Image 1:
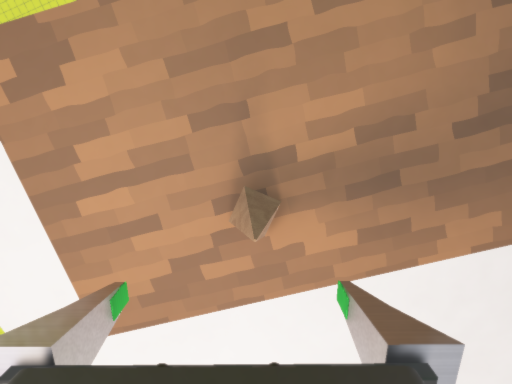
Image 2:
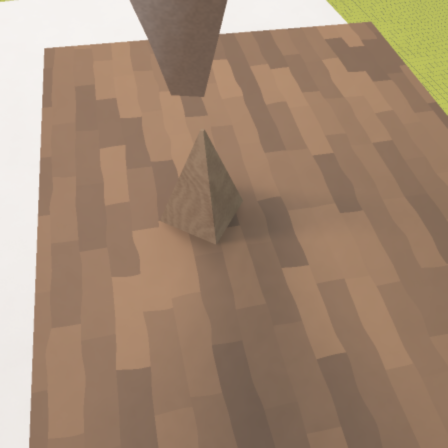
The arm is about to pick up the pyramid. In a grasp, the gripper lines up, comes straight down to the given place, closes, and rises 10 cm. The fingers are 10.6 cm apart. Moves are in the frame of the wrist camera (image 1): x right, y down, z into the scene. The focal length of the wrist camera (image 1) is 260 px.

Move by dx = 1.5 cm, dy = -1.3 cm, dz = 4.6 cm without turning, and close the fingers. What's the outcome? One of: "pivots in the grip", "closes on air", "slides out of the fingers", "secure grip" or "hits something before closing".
closes on air
